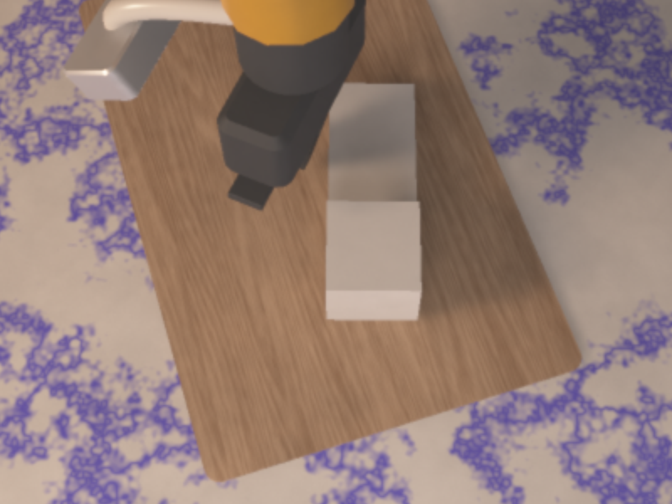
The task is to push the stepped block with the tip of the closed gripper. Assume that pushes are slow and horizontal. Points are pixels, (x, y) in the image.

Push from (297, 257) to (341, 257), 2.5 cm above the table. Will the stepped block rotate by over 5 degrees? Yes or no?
Yes
